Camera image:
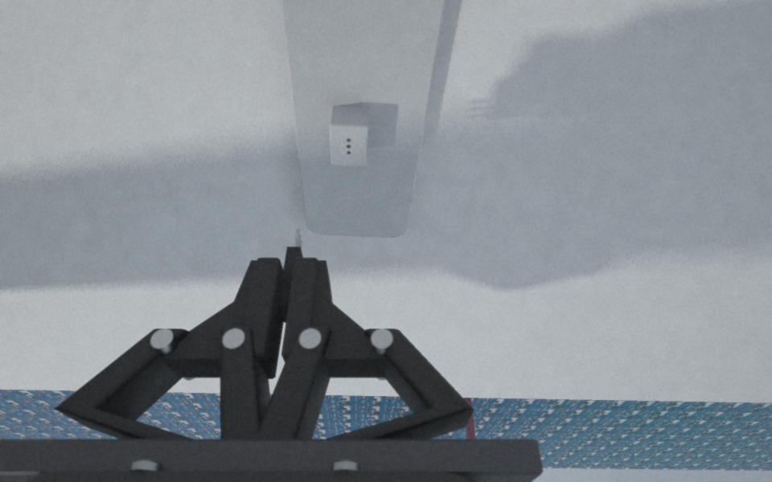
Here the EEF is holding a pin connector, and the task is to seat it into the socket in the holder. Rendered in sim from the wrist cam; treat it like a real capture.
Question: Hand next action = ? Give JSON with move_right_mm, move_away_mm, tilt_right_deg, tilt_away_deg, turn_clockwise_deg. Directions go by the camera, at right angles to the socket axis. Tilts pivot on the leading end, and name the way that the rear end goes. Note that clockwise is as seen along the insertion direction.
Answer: {"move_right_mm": 11.4, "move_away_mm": -5.9, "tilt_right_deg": 0, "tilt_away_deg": 0, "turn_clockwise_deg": 4}
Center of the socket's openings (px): [348, 146]
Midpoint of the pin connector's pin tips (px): [299, 235]
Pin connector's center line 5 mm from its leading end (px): [297, 250]
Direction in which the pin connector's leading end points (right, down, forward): [0.00, -0.80, 0.60]
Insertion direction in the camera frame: [0.00, -0.80, 0.60]
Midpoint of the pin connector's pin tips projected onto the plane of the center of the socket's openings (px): [310, 155]
